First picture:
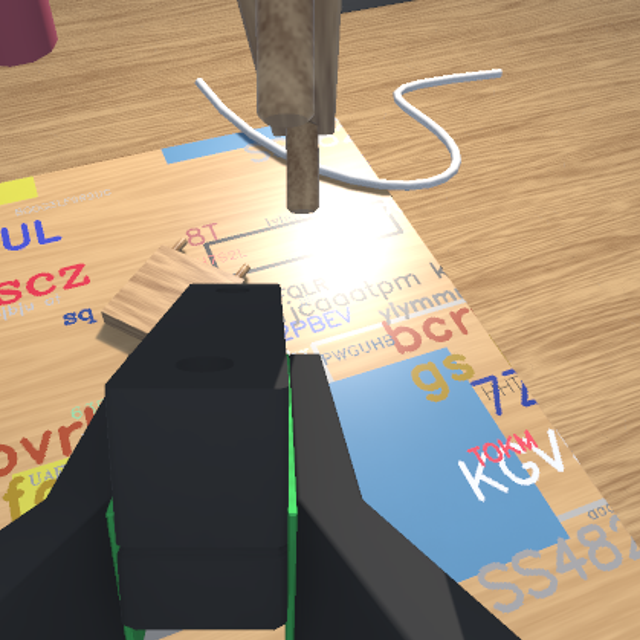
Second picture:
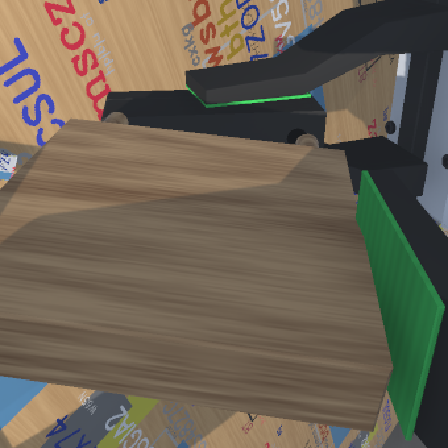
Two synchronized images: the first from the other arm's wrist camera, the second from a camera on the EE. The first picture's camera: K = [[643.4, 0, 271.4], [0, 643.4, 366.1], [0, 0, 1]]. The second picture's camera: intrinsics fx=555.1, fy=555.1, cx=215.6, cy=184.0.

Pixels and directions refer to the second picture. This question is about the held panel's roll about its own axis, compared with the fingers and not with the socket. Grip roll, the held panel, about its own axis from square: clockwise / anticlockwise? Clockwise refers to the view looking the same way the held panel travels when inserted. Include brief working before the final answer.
Across its leading end, its midline runs from (108, 119) to (317, 144)
Square in the fingers, that would run from (108, 127) to (318, 136)
So it's rolled about 5° clockwise
Answer: clockwise

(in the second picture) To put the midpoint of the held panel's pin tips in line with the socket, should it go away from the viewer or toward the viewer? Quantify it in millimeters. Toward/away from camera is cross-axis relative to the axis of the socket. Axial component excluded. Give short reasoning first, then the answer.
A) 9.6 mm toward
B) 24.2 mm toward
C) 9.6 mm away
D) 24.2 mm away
The second picture: leading end at (211, 132), socket at (215, 141)
The first picture: leading end at (296, 179), socket at (222, 317)
Let g be the gap along the axis, d the offset away from the second picture's camera, and s the offset to the right in the second picture
s ≈ -0.4 mm
In the second picture it looks -2.3 mm out along the axis: 0.39 g + 0.92 d = -2.3
In the first picture it looks 16.8 mm out along the axis: 0.98 g - 0.03 d - 0.19 s = 16.8
Solving: g = 16.8 mm, d = -9.6 mm
Answer: C

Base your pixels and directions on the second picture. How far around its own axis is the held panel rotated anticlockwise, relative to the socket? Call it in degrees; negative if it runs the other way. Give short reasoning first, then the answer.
Across its leading end, its midline runs from (108, 119) to (317, 144)
Matched to the socket, that would run from (108, 127) to (318, 136)
So it's rolled about 5° clockwise
Answer: -5

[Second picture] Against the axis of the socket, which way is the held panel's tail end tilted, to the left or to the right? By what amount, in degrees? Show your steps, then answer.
Leading end at (211, 132)
50 mm back along its center line: (172, 252)
If it were straight, that would be at (241, 250)
The difference has a component of 67.4 px to the left
At about 6.49 px/mm, that's 67.4 / 6.49 = 10.4 mm
Its tail end leans asin(10.4 / 50) = 12° that way, so its leading end points to the right
Answer: left, 12°

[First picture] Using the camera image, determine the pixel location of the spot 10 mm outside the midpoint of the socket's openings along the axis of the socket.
(220, 236)

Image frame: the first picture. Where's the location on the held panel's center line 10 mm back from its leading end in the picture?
(296, 95)

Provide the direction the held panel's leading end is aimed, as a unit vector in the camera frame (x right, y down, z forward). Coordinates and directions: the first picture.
[0.01, 1.00, 0.06]

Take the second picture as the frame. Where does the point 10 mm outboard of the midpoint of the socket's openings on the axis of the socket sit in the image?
(219, 156)

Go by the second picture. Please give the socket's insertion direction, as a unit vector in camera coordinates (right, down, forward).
[-0.10, -0.45, 0.89]

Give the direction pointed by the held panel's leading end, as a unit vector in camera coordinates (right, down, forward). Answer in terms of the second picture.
[0.11, -0.45, 0.88]

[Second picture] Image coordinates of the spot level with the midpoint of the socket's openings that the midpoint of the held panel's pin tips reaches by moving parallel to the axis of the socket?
(205, 108)

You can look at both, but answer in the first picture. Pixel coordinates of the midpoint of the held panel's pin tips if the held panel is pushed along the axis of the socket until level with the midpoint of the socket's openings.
(295, 313)

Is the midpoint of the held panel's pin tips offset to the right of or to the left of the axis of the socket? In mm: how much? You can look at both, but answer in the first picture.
right, 9.3 mm
